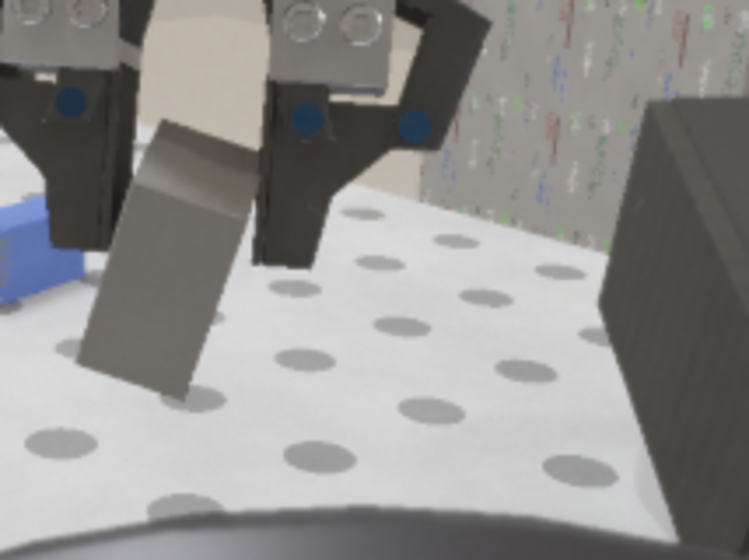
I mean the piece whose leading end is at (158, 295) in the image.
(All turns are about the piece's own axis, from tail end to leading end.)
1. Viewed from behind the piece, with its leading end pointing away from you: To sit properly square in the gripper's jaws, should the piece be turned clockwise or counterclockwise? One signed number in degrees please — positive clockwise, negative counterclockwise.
+15
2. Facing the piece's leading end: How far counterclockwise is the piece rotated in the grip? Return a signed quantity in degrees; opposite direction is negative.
-15
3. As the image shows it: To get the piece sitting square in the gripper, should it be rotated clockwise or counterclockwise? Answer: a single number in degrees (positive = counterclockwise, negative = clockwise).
+15
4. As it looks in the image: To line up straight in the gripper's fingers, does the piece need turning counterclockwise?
Yes
